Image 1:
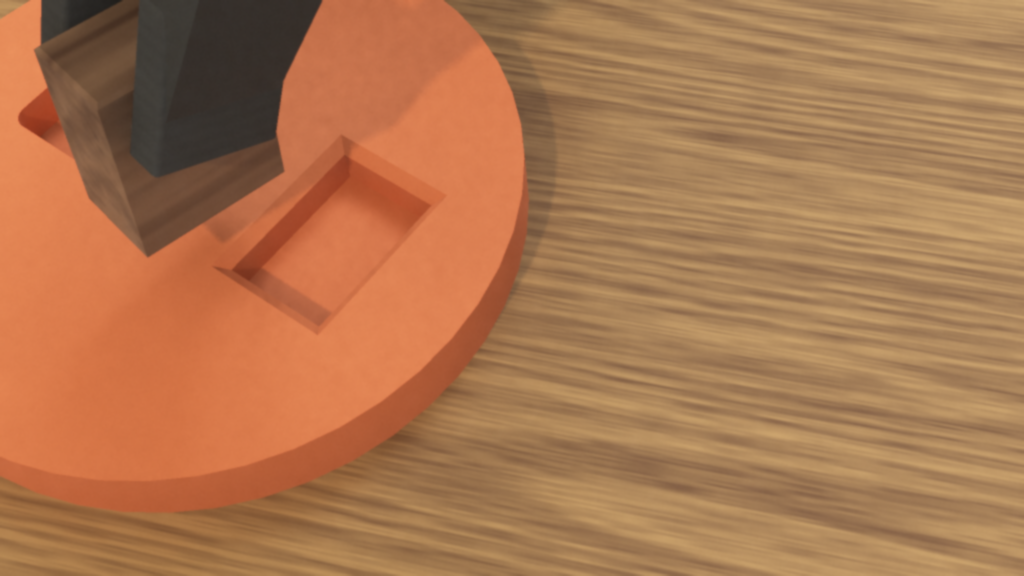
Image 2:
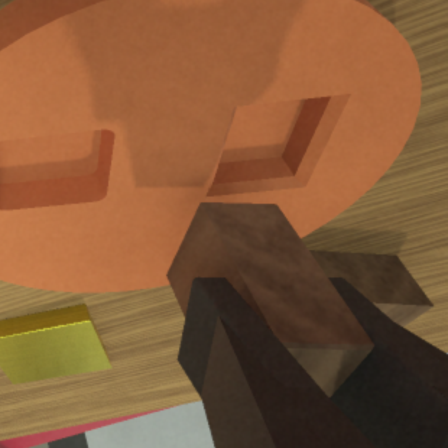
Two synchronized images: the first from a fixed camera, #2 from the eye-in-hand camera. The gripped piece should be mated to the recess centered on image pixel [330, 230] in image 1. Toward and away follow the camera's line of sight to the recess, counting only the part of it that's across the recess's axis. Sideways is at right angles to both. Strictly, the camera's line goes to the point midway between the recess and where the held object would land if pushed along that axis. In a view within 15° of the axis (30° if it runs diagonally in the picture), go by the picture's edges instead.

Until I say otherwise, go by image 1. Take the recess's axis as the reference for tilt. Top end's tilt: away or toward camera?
away
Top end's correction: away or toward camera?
toward
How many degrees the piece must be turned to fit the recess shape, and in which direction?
10° counterclockwise
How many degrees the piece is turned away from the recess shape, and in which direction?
10° clockwise
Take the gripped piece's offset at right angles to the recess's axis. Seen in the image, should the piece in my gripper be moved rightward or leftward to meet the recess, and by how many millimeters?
Rightward, 18 mm
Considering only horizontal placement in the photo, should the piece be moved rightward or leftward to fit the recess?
It should be moved rightward.
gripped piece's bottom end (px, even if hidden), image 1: (188, 187)
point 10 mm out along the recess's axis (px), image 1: (318, 193)
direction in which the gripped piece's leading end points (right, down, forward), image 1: [0.01, 0.62, 0.79]
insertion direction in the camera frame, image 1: [0.08, 0.54, 0.84]
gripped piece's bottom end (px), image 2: (217, 239)
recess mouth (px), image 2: (272, 149)
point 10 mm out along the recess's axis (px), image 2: (296, 186)
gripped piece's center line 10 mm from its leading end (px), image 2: (239, 278)
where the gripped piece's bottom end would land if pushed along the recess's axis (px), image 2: (192, 189)
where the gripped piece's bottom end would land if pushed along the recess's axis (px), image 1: (210, 238)
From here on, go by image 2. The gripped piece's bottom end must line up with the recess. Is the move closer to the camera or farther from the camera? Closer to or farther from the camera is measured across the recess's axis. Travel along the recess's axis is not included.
closer
